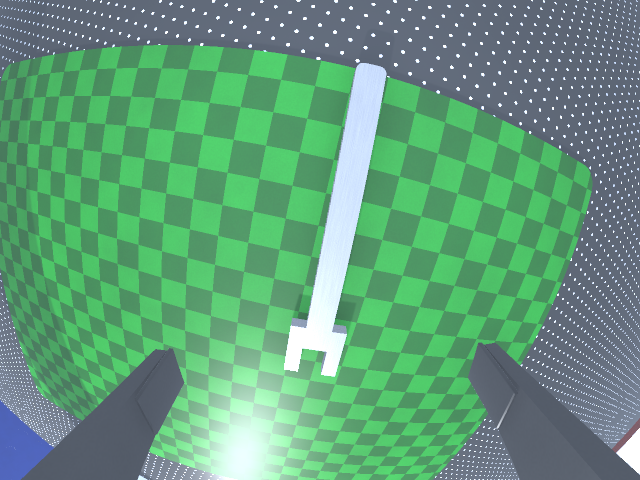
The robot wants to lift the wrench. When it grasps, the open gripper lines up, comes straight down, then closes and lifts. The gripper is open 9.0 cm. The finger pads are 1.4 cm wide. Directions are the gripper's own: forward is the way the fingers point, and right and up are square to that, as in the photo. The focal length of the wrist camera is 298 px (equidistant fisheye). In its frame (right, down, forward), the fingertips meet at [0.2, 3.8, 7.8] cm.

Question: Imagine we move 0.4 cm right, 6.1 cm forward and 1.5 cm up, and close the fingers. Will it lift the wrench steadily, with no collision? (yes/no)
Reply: no
